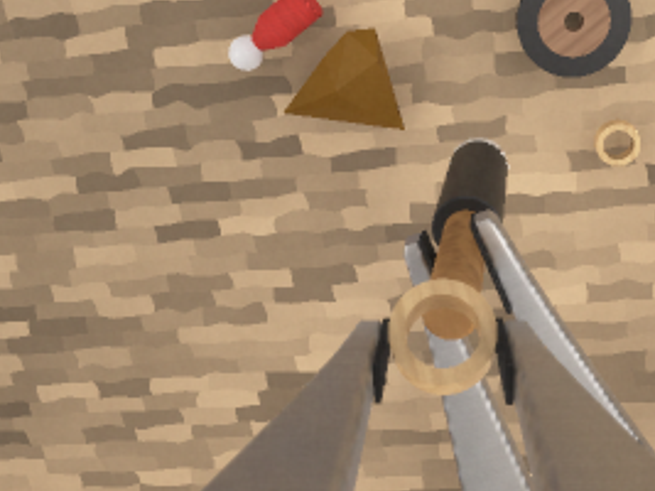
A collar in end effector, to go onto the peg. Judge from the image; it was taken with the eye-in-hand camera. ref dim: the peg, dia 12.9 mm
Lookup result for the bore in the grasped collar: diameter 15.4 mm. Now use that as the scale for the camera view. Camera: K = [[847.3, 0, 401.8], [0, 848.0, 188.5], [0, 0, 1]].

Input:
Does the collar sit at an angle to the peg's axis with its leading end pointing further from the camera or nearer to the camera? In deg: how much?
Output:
further, 45°
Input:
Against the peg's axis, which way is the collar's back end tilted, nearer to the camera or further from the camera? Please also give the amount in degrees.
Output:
nearer, 45°
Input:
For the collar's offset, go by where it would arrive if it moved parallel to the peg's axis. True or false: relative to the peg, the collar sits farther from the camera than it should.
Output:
False
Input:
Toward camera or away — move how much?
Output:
2 mm away from the camera.
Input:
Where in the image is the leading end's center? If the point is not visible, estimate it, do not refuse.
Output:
[443, 343]
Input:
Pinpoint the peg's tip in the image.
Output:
[449, 317]
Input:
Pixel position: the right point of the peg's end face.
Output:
[472, 322]
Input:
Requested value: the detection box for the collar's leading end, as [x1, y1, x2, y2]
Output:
[391, 294, 495, 394]
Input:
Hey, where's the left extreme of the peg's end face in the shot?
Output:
[427, 313]
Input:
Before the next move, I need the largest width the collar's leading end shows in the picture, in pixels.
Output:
104 px
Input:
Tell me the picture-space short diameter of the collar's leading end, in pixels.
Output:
101 px
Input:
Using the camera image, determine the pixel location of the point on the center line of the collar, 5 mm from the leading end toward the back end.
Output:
[442, 336]
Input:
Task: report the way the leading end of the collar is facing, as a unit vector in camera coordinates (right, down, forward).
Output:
[0.06, 0.44, 0.90]
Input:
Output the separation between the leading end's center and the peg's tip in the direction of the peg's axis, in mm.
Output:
15 mm
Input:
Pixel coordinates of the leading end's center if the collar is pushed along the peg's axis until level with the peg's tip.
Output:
[449, 310]
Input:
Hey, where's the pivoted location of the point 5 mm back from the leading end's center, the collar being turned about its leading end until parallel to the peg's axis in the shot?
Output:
[441, 355]
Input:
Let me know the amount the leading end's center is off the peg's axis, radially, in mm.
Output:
2 mm
